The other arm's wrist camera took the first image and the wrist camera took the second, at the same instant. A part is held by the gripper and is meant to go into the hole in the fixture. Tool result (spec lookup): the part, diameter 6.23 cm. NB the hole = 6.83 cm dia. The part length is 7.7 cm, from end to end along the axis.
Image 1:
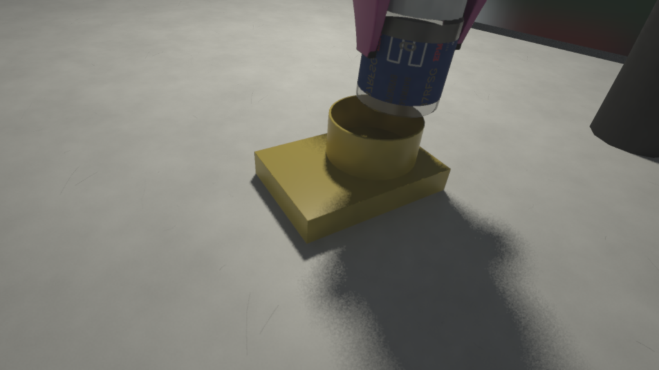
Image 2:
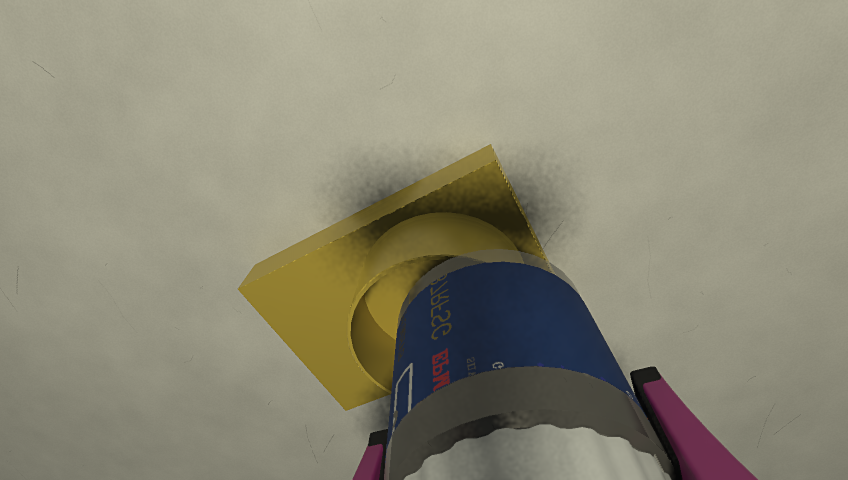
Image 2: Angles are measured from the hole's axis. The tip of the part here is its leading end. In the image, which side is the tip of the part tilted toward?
Left

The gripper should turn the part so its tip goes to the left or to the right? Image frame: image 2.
So the tip goes to the right.

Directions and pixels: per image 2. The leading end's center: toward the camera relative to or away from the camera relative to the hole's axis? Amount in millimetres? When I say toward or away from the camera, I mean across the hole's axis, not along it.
toward, 10.8 mm

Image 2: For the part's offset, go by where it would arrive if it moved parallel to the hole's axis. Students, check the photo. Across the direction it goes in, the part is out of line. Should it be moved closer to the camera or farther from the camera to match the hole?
Farther

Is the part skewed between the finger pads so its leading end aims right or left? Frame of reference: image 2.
left

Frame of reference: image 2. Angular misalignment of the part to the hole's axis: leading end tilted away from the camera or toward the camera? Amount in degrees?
away, 1°
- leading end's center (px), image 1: (396, 99)
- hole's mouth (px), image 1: (376, 115)
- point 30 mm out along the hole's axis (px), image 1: (382, 76)
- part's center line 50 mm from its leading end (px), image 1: (411, 31)
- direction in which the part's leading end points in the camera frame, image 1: [-0.10, 0.79, 0.60]
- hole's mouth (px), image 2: (443, 339)
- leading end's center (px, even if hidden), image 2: (489, 327)
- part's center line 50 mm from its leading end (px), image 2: (516, 460)
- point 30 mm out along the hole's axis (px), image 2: (442, 404)
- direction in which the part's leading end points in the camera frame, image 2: [0.00, -0.46, 0.89]
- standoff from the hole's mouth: 7.3 mm
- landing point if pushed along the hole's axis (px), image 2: (487, 313)
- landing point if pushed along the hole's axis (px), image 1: (394, 108)

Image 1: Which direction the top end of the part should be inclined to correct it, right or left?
It should be inclined to the left.

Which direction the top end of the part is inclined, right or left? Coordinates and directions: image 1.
It is inclined to the right.

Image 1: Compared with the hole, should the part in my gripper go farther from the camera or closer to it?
It should go closer to the camera.

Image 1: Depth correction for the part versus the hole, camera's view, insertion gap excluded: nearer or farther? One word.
nearer
